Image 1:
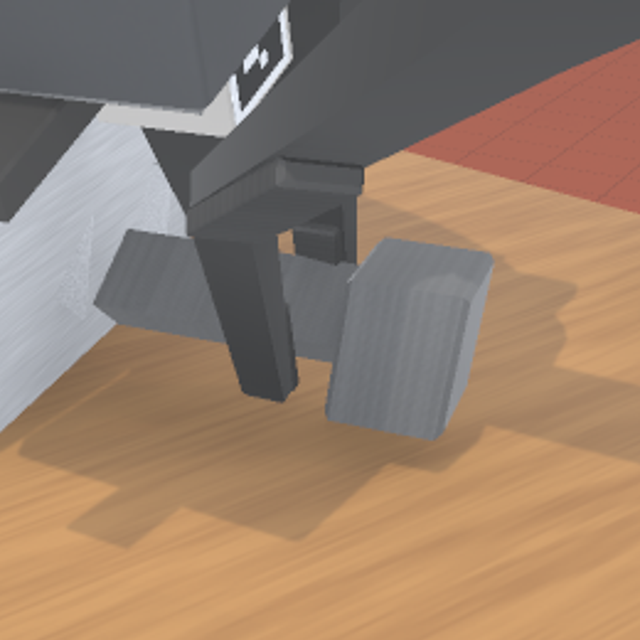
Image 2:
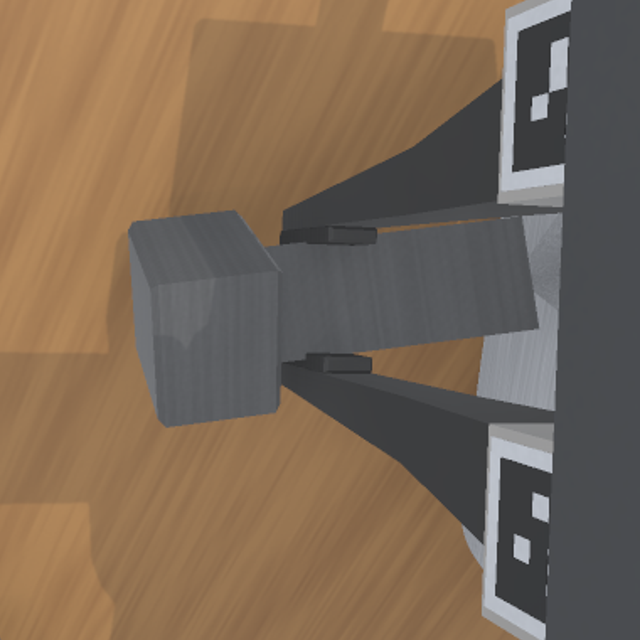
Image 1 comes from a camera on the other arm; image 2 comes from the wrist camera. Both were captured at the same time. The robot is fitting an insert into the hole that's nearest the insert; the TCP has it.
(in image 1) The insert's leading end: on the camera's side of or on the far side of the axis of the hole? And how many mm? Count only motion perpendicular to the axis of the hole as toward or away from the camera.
0.1 mm to the far side
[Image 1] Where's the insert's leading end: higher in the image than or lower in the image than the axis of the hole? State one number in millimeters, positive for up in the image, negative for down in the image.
-0.3
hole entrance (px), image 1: [77, 277]
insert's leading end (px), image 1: [113, 285]
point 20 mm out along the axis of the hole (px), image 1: [189, 297]
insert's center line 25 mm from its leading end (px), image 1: [255, 310]
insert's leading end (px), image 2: [513, 275]
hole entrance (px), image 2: [553, 271]
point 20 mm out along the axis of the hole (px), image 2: [431, 286]
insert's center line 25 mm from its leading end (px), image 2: [359, 294]
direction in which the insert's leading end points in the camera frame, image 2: [0.99, -0.12, 0.08]
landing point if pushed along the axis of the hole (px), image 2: [552, 270]
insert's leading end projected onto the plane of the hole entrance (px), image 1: [77, 279]
